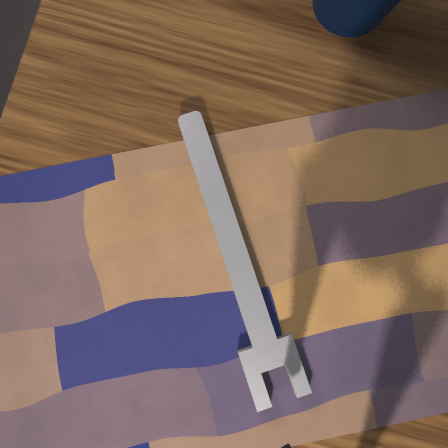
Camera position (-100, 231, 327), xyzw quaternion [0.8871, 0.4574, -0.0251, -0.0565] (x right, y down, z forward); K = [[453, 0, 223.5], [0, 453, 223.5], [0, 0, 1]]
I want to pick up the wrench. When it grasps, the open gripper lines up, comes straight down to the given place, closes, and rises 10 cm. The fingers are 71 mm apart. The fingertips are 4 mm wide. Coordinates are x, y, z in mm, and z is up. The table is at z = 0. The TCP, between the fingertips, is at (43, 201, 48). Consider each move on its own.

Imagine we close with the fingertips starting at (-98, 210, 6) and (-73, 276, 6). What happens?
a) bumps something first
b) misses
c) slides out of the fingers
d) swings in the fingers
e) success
e

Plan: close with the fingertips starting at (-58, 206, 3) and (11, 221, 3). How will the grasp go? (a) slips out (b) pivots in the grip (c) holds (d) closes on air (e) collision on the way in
b

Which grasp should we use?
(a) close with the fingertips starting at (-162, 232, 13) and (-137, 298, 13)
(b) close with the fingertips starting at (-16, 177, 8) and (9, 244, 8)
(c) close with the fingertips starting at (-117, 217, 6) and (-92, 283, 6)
(c)

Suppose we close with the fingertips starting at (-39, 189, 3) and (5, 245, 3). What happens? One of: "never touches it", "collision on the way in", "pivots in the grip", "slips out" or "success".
pivots in the grip

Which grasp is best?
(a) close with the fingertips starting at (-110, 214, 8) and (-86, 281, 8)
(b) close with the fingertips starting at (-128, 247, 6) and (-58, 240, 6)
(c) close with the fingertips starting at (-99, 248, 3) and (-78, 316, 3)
(a)

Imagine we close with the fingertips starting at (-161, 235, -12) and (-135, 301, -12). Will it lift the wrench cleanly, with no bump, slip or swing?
No.
